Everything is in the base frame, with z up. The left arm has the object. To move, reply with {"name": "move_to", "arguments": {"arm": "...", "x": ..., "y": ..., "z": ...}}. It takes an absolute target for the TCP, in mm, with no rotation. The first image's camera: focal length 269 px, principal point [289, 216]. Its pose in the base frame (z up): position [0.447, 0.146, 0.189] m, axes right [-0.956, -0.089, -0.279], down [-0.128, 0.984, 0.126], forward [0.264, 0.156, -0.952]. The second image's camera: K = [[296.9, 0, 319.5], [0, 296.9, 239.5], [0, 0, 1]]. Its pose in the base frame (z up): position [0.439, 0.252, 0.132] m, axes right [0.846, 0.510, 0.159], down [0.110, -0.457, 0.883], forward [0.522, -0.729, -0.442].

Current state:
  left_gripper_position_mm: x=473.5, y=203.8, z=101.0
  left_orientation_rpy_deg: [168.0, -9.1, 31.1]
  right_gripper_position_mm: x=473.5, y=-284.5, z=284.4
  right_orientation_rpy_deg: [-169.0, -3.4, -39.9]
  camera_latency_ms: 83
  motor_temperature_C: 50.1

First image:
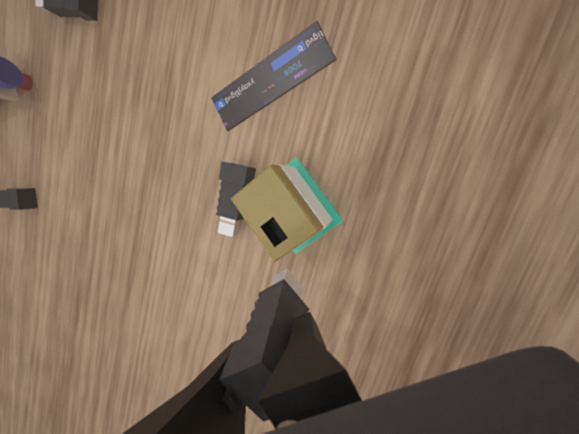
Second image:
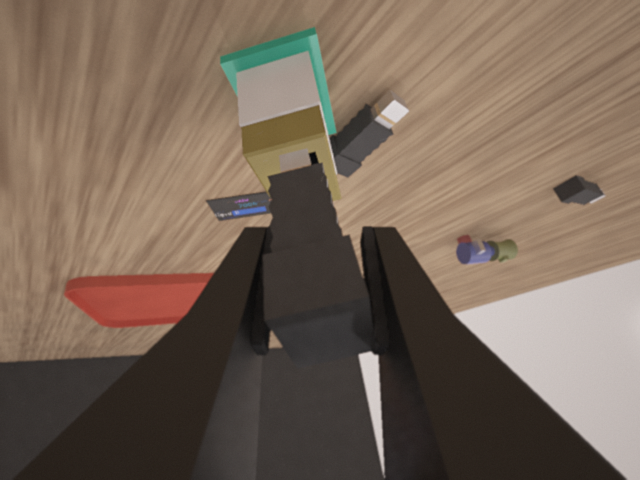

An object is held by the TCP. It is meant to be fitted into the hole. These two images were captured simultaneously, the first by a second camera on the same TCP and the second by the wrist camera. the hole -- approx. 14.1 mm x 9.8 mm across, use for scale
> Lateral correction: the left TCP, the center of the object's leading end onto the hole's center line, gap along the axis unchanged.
{"name": "move_to", "arguments": {"arm": "left", "x": 489.4, "y": 186.5, "z": 101.0}}
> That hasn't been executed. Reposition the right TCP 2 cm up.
{"name": "move_to", "arguments": {"arm": "right", "x": 473.5, "y": -284.5, "z": 304.4}}
